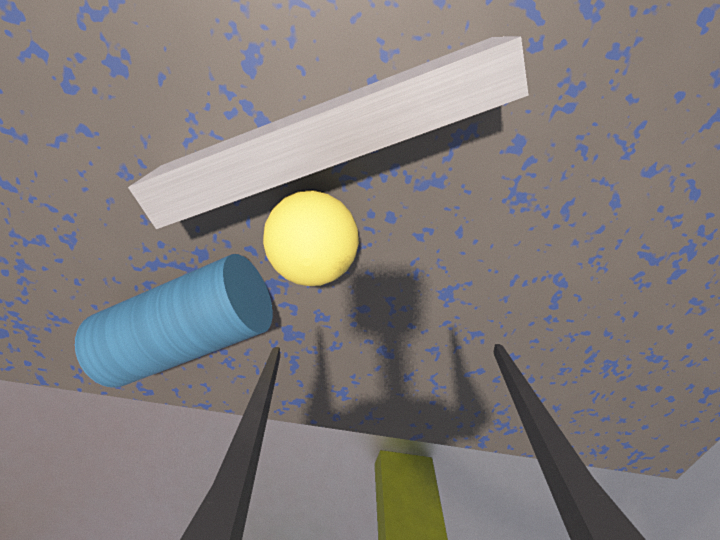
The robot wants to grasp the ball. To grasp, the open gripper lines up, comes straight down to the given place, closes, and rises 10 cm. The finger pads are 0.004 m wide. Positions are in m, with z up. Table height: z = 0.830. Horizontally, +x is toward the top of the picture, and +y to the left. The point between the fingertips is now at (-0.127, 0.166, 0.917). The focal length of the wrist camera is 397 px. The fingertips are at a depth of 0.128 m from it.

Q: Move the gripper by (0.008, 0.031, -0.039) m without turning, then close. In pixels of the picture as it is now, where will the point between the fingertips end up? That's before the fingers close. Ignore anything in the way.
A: (303, 267)

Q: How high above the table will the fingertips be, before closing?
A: 0.047 m

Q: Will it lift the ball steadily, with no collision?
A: No
